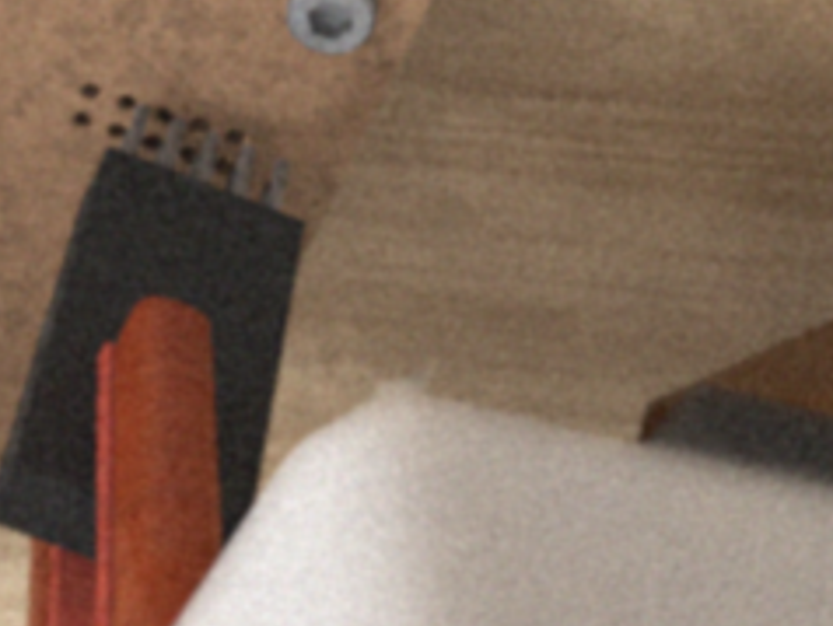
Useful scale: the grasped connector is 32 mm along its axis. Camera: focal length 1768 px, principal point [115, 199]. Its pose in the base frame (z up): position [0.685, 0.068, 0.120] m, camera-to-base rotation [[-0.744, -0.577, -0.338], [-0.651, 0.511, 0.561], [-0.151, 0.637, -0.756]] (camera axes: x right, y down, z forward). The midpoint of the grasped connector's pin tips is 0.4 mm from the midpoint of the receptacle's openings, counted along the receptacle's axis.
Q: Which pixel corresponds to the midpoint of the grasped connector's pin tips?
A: [207, 148]

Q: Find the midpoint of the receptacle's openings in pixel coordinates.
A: [157, 129]

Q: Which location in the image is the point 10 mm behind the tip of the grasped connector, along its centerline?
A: [181, 253]

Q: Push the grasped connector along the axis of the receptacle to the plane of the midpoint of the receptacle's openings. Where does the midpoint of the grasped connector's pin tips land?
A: [207, 145]

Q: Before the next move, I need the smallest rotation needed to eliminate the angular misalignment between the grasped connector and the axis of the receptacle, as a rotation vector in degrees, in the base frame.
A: [5, 1, 0]

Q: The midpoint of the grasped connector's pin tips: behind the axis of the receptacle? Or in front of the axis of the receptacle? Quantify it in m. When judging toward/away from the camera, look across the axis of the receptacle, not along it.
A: 0.0005 m behind

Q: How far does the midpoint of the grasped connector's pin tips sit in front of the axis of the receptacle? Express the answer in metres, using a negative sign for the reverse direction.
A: -0.0005

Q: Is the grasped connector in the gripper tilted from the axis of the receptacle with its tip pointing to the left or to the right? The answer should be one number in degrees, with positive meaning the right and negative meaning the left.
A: +2

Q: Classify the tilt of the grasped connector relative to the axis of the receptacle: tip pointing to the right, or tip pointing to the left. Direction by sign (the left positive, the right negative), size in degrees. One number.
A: -2

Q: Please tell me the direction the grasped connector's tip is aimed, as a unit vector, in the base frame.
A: [0.01, -0.09, -1.00]

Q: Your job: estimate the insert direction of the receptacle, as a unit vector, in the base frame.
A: [0.00, 0.00, -1.00]

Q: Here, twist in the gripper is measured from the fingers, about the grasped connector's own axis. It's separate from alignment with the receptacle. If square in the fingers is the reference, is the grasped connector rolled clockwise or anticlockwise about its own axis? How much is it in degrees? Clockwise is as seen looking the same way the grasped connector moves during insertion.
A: 0 degrees

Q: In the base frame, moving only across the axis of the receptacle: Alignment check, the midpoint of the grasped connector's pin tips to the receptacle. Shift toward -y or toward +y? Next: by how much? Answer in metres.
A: 0.0015 m +y

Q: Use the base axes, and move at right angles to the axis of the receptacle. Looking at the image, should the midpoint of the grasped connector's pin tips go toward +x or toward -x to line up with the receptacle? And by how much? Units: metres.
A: 0.0032 m +x

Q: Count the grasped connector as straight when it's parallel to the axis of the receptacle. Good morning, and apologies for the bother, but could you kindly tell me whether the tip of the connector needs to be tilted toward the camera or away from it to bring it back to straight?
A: Away

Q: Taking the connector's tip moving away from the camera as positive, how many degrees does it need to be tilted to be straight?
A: 5°

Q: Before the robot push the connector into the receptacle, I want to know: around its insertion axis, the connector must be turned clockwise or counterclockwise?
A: Counterclockwise

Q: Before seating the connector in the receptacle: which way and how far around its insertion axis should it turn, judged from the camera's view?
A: counterclockwise 4°
